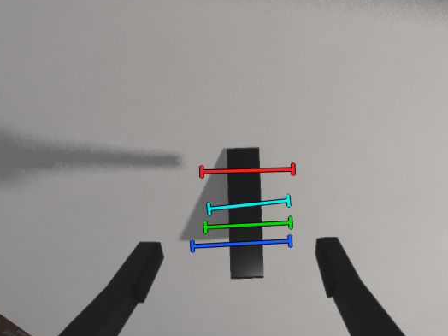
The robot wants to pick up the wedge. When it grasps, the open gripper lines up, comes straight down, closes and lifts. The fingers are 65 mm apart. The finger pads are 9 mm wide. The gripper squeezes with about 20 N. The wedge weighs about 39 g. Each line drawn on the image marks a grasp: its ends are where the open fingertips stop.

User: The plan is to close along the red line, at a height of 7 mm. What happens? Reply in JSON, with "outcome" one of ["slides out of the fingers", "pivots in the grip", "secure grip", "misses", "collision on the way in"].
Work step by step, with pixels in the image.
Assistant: Open fingertips: [201, 171] and [293, 169]
Way in: clear.
The fingers overlap it by 7 mm from their tips.
Width at the pads: 22 mm
Once gripped, the pads press on it head-on.
Weight: about 39 g
Center of mass: [246, 219], 36 mm horizontally from the middle of where it's gripped
The pads can hold that.
Answer: {"outcome": "secure grip"}
